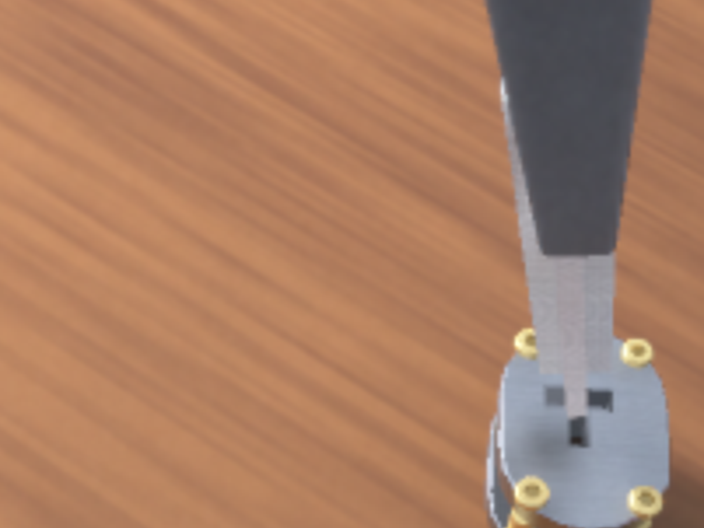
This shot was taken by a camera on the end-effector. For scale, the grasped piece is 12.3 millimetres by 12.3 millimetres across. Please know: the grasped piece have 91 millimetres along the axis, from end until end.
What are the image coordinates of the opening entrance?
(579, 416)

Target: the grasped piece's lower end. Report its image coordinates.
(576, 382)

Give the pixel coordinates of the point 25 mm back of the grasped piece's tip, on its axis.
(573, 333)

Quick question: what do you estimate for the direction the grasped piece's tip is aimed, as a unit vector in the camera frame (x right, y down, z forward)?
[0.04, 0.28, 0.96]

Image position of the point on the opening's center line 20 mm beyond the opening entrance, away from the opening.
(600, 353)

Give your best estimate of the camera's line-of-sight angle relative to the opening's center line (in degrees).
34

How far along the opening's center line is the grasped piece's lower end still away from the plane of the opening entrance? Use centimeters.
1.1 cm

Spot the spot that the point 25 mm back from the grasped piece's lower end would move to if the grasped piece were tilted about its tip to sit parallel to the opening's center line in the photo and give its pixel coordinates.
(603, 294)

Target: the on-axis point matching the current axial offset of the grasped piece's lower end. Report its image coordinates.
(590, 384)

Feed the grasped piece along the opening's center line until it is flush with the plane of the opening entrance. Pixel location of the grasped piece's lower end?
(565, 415)

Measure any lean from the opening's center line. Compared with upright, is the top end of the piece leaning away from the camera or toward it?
toward

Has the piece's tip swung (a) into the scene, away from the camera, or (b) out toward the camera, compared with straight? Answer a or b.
a

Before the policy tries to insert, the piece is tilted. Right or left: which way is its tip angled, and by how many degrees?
Right, 6 degrees

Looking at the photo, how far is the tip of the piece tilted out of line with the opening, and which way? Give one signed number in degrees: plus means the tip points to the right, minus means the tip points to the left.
6°
